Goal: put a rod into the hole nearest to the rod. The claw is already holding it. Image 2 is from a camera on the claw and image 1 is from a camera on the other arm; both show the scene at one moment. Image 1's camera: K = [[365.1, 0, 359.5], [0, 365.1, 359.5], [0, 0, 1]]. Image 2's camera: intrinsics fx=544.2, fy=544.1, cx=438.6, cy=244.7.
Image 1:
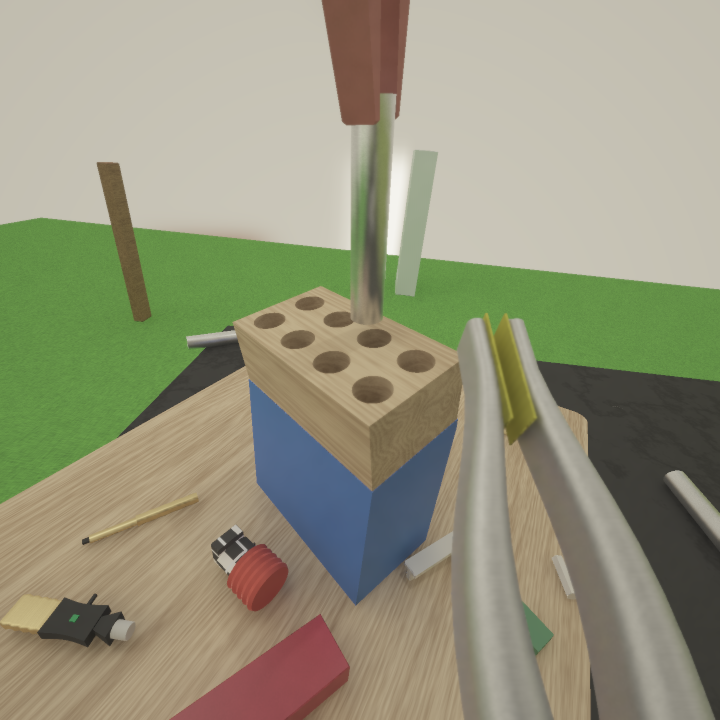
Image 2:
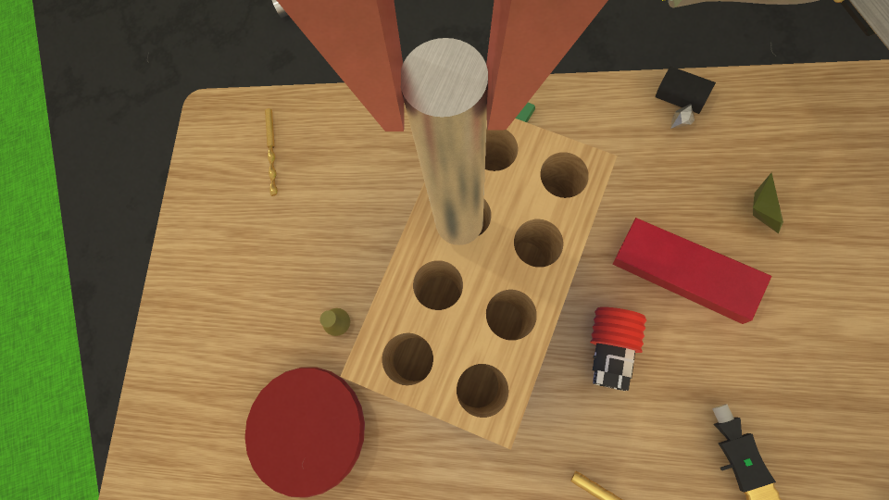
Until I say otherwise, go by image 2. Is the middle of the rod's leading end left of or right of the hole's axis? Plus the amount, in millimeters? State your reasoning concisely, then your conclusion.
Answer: Tip at (459, 222), hole at (466, 215)
Gap along the axis ≈ 11.6 mm
Pushed straight in, it lands at (458, 228)
Its miss has a component of 8.2 px left
Scale that way ≈ 2.29 px/mm
Offset = 8.2 / 2.29 = 3.6 mm
Answer: left, 3.6 mm
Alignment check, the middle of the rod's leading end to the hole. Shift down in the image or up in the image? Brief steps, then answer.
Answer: Tip at (459, 222), hole at (466, 215)
Gap along the axis ≈ 11.6 mm
Pushed straight in, it lands at (458, 228)
Its miss has a component of 13.8 px down in the image
Scale that way ≈ 2.22 px/mm
Offset = 13.8 / 2.22 = 6.2 mm
Answer: up
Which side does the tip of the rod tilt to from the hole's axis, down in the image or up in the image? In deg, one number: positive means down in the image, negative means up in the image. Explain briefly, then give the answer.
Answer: Tip at (459, 222)
50 mm back along its center line: (454, 176)
If it were straight, that would be at (462, 183)
The difference has a component of 7.1 px up in the image
At about 2.93 px/mm, that's 7.1 / 2.93 = 2.4 mm
Its back end leans asin(2.4 / 50) = 3° that way, so its tip points down in the image
Answer: 3
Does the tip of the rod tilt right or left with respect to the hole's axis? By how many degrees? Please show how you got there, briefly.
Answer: Tip at (459, 222)
50 mm back along its center line: (454, 176)
If it were straight, that would be at (462, 183)
The difference has a component of 7.8 px left
At about 3.08 px/mm, that's 7.8 / 3.08 = 2.5 mm
Its back end leans asin(2.5 / 50) = 3° that way, so its tip points right
Answer: right, 3°
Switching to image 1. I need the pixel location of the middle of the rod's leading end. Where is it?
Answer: (366, 316)
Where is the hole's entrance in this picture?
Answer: (374, 338)
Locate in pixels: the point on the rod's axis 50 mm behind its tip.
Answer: (369, 232)
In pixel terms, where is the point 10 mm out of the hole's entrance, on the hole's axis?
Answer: (373, 323)
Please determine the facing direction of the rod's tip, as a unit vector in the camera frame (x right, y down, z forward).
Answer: [-0.02, 0.82, 0.57]
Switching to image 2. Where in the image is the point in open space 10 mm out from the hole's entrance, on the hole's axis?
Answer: (467, 208)
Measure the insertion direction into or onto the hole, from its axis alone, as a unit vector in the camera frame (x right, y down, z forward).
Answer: [0.02, 0.21, 0.98]
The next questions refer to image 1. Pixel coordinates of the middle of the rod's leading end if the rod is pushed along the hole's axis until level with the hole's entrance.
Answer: (367, 333)
